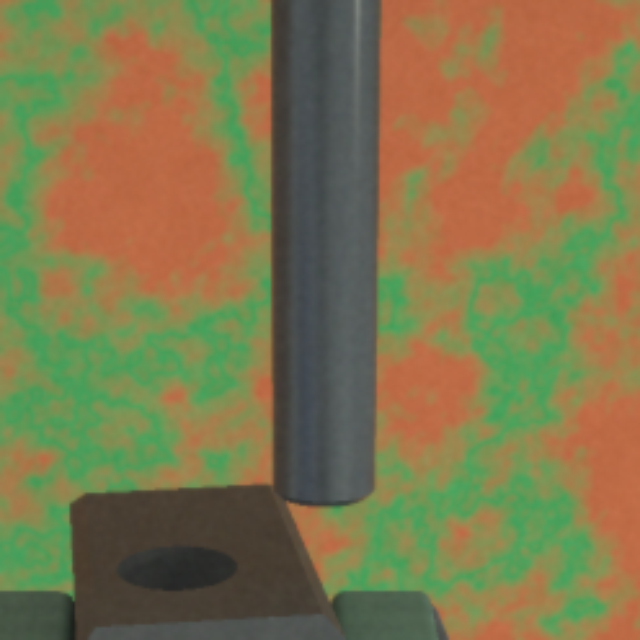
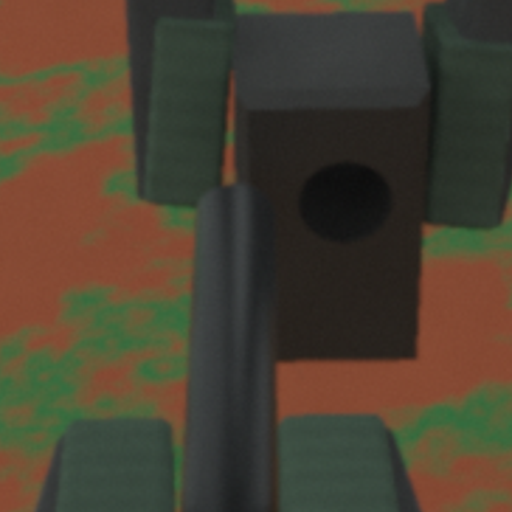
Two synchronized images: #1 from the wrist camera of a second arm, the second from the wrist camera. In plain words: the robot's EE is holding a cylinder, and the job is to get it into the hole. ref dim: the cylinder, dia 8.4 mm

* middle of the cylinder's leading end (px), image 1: [323, 495]
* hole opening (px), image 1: [177, 567]
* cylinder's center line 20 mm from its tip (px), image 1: [324, 249]
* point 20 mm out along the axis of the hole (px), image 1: [169, 335]
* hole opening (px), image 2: [345, 203]
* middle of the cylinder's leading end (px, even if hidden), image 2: [235, 213]
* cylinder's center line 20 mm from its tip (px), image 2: [232, 331]
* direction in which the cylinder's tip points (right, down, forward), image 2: [0.01, -0.57, 0.82]
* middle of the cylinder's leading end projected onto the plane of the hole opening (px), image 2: [235, 180]
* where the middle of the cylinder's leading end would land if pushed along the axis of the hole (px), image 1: [323, 572]
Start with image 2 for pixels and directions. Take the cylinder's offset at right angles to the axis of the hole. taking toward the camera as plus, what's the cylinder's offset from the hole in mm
+3.6 mm
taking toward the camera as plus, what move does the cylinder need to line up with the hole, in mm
-3.6 mm
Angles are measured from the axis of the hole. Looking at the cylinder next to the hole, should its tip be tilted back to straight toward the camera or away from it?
Its tip should be tilted back away from the camera.
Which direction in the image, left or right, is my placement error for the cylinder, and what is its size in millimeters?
Left, 11.7 mm
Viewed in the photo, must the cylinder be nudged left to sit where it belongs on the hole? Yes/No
No
